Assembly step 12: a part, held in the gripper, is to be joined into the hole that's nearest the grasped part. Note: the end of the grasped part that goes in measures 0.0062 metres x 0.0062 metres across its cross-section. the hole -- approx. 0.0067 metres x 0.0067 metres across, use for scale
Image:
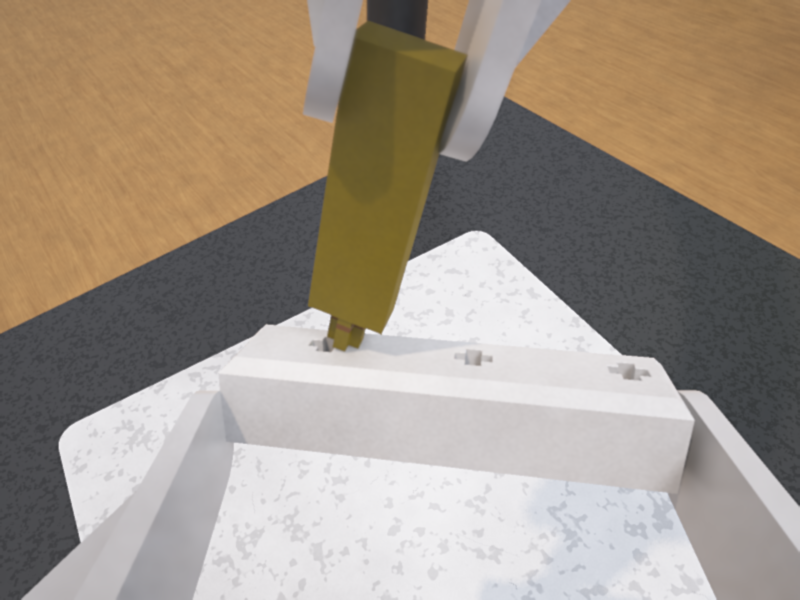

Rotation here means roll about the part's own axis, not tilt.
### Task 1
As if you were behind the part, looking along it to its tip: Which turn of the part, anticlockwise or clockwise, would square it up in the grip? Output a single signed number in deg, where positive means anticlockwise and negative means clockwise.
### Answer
17
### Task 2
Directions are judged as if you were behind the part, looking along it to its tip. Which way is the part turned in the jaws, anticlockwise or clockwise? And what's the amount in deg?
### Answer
clockwise, 17°
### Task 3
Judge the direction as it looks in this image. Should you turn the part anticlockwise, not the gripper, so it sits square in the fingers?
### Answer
yes
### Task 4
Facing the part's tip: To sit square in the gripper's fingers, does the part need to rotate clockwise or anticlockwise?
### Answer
clockwise
